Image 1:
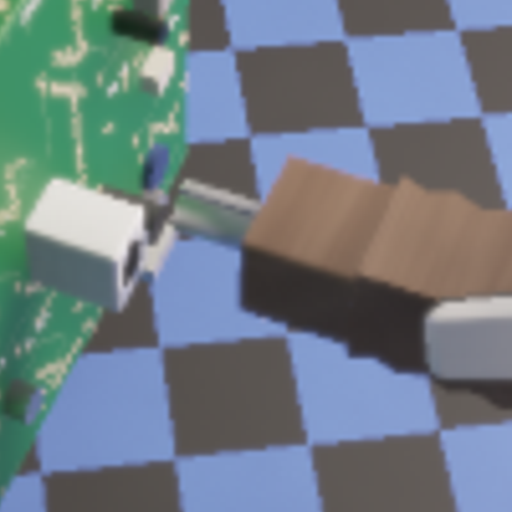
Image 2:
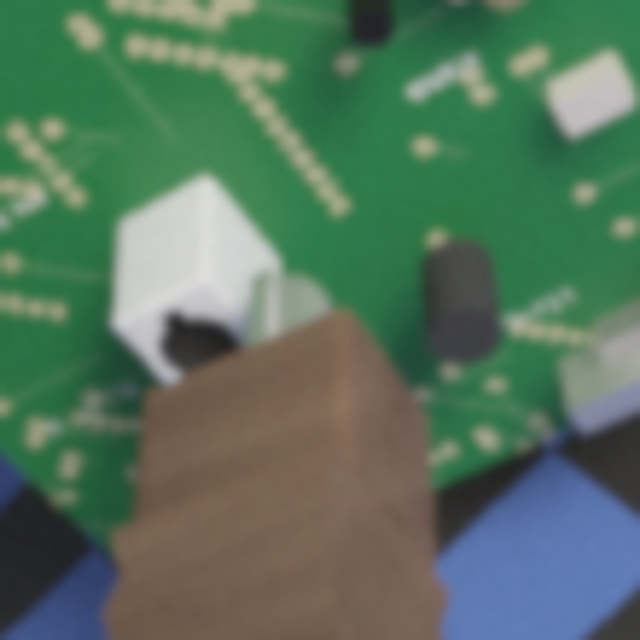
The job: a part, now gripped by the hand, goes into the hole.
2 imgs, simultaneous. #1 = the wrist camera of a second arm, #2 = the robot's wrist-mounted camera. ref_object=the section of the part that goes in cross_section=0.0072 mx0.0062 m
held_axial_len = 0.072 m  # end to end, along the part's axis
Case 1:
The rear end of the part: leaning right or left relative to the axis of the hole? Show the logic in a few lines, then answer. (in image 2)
Tip at [288, 307]
30 mm back along its center line: [283, 613]
If it were straight, that would be at [298, 619]
The difference has a component of 15.2 px left
At about 15.77 px/mm, that's 15.2 / 15.77 = 1.0 mm
Its rear end leans asin(1.0 / 30) = 2° that way, so its tip points right
Answer: Left
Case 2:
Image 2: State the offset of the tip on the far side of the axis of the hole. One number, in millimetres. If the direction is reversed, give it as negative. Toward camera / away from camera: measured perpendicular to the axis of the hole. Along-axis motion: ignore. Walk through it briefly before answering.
Image 2: tip at [288, 307], hole at [199, 347]
Image 1: tip at [181, 206], hole at [131, 261]
Let g be the gap along the axis, d the offset away from image 2's camera, and s the offset to the right in image 2
s ≈ 6.8 mm
In image 2 it looks -3.1 mm out along the axis: 0.67 g + 0.74 d - 0.03 s = -3.1
In image 1 it looks 3.8 mm out along the axis: 0.96 g + 0.1 d + 0.25 s = 3.8
Solving: g = 2.9 mm, d = -6.5 mm
Answer: -6.5
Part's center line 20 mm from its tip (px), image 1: [329, 254]
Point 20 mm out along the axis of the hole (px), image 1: [281, 313]
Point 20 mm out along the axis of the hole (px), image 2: [196, 538]
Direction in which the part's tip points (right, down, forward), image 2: [0.00, -0.74, 0.67]
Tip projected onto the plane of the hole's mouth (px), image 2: [287, 281]
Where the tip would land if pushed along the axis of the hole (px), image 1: [160, 199]
